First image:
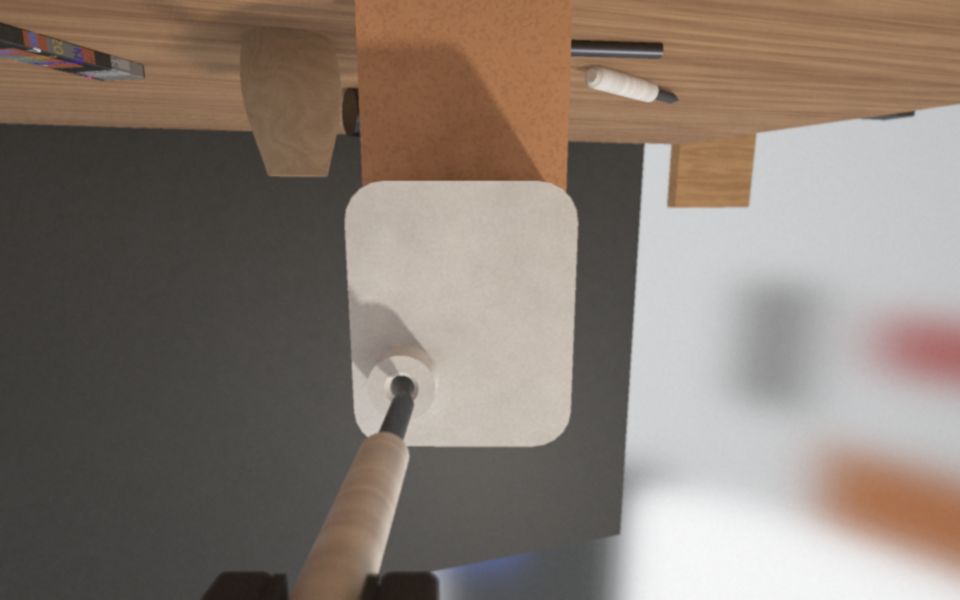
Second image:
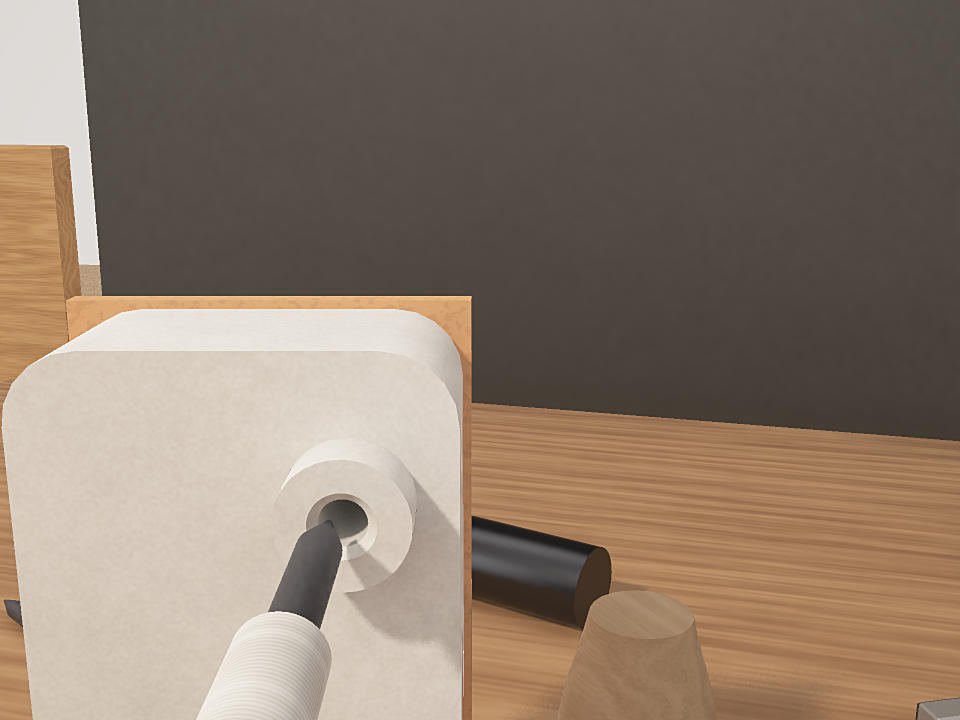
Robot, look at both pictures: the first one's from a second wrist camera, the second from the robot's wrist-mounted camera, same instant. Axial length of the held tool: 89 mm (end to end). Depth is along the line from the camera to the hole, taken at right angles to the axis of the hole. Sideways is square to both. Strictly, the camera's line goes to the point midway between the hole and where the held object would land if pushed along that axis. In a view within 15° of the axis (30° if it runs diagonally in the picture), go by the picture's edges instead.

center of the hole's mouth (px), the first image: (401, 388)
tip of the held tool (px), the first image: (407, 391)
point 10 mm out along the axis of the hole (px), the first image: (395, 403)
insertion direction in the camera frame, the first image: [0.00, -0.20, 0.98]
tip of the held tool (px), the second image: (328, 522)
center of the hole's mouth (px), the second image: (341, 527)
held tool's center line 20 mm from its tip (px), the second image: (303, 593)
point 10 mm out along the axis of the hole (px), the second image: (331, 559)
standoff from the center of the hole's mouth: 0.1 mm
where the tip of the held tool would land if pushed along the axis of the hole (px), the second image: (328, 522)
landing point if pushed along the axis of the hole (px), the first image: (407, 391)
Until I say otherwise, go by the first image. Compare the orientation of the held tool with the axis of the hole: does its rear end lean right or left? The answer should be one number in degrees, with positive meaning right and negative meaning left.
0.0
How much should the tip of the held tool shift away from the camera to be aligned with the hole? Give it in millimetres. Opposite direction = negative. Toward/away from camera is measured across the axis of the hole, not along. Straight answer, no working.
0.0
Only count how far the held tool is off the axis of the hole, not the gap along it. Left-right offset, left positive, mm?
-1.7 mm
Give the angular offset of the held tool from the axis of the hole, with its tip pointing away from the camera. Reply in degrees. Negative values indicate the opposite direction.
0.0
